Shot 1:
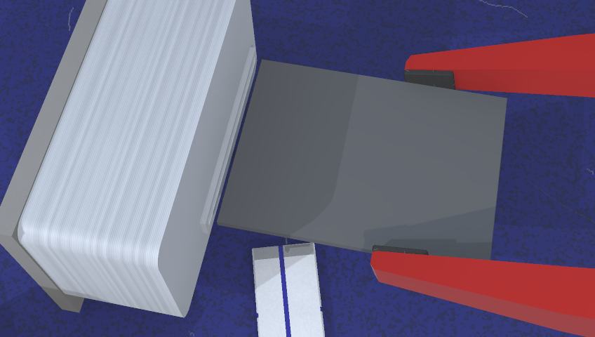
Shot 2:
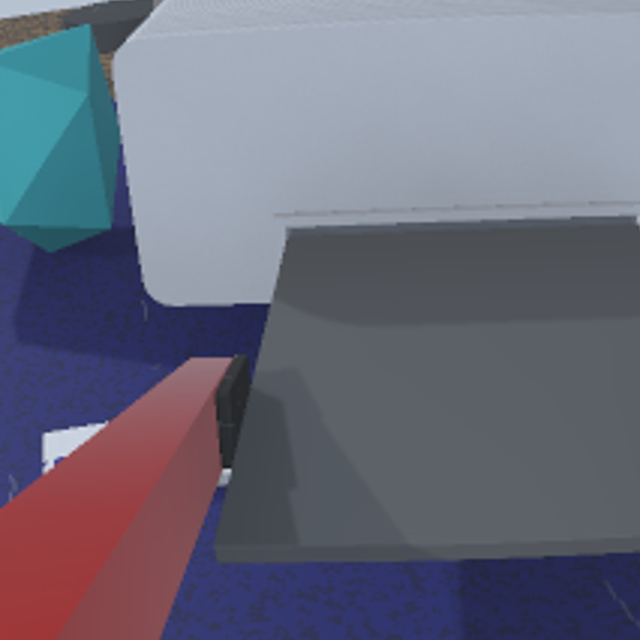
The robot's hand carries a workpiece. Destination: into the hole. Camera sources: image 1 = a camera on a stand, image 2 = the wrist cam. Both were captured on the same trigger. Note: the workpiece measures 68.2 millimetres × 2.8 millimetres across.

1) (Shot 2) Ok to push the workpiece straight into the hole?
Yes. It's lined up and straight, so slide it straight in.
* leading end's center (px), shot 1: (240, 138)
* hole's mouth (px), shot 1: (233, 136)
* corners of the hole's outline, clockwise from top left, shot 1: (254, 57), (255, 62), (209, 224), (208, 220)
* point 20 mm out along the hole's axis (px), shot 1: (287, 146)
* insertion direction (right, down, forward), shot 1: [-0.98, -0.17, 0.12]
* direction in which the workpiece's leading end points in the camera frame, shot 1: [-0.98, -0.17, 0.12]
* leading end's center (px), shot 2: (464, 236)
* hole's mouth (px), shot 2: (463, 230)
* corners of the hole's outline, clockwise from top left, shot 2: (287, 228), (637, 216), (637, 232), (288, 244)
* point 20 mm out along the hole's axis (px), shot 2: (468, 276)
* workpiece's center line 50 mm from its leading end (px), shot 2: (477, 371)
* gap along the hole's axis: 2.7 mm
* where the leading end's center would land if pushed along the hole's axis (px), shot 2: (463, 230)
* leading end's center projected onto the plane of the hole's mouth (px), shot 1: (233, 136)
